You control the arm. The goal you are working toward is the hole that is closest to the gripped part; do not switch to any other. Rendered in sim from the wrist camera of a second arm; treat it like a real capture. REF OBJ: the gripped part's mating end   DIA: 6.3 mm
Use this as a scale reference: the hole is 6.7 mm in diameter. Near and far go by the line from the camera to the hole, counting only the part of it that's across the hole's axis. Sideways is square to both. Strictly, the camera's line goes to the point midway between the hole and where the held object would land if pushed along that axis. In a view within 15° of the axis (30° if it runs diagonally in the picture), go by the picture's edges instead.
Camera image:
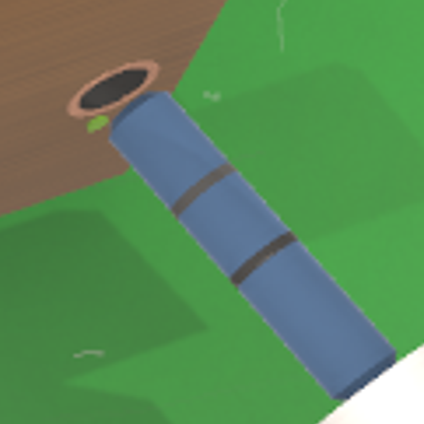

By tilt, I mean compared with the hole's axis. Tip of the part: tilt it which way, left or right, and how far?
12° to the right
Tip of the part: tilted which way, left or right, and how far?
12° to the left
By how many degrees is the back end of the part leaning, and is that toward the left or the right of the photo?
12°, toward the right.
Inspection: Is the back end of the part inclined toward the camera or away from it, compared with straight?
The back end is inclined 6° away from the camera.
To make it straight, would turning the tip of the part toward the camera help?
No
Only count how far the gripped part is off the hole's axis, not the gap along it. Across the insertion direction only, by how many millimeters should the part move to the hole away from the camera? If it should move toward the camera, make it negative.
+1.4 mm
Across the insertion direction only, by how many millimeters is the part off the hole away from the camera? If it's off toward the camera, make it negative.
-1.4 mm
